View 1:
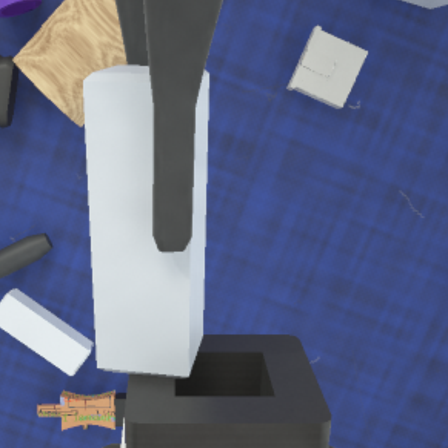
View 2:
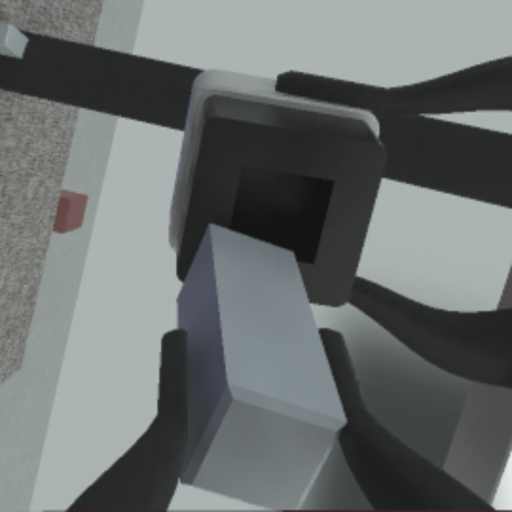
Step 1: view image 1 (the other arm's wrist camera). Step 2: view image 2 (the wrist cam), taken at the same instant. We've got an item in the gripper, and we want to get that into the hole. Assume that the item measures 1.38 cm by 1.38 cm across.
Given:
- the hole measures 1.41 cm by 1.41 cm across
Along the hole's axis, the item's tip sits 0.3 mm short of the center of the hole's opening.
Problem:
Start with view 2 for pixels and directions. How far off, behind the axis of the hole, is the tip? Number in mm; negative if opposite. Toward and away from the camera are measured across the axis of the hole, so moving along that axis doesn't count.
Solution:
+8.1
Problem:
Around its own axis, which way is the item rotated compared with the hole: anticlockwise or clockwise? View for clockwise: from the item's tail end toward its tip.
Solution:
Clockwise
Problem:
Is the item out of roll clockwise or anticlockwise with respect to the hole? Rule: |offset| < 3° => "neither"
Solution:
Clockwise
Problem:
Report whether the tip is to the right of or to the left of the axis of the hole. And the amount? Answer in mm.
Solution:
8.3 mm left
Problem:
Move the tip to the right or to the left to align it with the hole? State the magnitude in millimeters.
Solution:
8.3 mm right
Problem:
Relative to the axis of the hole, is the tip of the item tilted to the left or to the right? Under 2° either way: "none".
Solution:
none
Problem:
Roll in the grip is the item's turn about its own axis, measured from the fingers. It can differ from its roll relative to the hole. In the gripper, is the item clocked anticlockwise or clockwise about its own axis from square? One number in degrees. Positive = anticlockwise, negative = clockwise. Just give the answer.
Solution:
-21
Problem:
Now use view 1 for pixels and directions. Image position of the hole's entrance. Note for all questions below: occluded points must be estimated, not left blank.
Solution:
(221, 373)
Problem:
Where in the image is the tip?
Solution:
(152, 356)
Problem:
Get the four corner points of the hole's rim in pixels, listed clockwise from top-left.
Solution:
(174, 352), (262, 352), (275, 396), (174, 396)
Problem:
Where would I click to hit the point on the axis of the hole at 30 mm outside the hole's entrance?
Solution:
(228, 173)
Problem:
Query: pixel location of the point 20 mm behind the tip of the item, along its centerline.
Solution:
(151, 234)
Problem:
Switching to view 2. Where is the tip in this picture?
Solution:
(234, 272)
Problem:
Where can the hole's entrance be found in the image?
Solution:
(279, 216)
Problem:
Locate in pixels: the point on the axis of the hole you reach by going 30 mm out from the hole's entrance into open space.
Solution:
(304, 318)
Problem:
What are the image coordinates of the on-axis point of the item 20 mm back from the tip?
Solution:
(245, 343)
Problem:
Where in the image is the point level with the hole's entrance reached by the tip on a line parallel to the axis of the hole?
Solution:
(233, 271)
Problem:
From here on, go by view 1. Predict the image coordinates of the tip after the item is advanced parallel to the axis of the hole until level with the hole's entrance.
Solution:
(152, 358)
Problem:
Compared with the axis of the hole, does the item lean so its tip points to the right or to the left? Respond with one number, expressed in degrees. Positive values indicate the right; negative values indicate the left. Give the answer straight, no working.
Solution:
0
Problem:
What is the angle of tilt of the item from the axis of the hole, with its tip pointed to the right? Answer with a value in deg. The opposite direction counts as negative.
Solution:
0
